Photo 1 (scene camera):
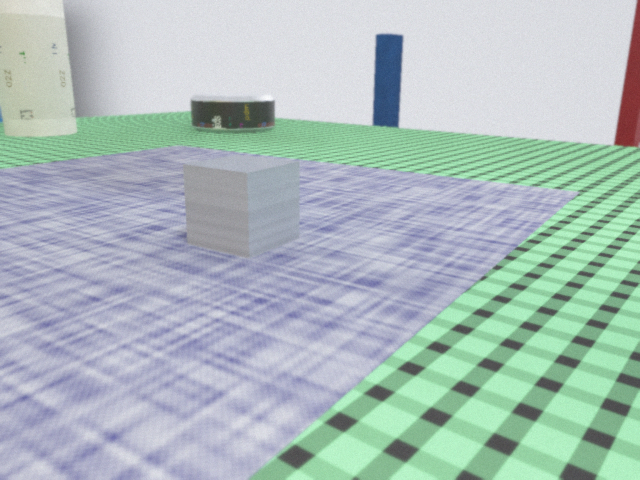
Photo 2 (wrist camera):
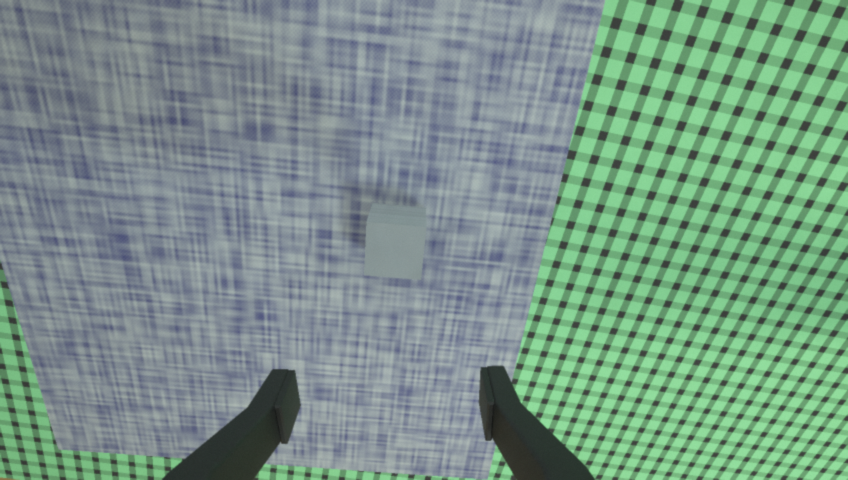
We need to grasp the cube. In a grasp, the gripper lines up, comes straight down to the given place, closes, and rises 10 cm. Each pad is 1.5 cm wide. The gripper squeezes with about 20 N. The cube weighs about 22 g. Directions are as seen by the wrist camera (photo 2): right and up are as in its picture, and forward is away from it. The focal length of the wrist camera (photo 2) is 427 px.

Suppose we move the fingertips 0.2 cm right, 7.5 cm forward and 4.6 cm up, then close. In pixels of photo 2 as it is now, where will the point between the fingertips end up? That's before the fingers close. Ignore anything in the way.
(404, 239)

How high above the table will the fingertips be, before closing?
2.6 cm

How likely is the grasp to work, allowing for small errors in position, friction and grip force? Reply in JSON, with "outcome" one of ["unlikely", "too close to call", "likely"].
{"outcome": "too close to call"}

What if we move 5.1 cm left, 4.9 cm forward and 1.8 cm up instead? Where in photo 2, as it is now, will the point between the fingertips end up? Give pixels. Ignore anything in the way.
(279, 305)

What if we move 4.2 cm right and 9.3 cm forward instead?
(481, 326)

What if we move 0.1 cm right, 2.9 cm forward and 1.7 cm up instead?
(397, 317)

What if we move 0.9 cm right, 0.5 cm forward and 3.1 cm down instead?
(419, 473)

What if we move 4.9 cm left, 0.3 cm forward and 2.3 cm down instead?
(239, 455)

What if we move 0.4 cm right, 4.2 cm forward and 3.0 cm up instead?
(406, 278)

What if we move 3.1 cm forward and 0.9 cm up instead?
(395, 335)

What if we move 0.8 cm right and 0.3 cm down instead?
(414, 395)
